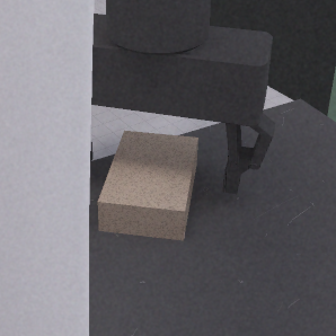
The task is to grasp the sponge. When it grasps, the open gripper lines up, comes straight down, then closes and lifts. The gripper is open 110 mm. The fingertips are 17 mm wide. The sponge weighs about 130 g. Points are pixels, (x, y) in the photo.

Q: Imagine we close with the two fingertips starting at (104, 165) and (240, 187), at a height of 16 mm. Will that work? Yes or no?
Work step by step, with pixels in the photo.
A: Way in: clear.
The fingers overlap it by 11 mm from their tips.
Width at the pads: 62 mm
Once gripped, the pads press on it head-on.
Weight: about 130 g
Center of mass: (151, 181), 7 mm horizontally from the middle of where it's gripped
The pads can hold that.
Answer: Yes
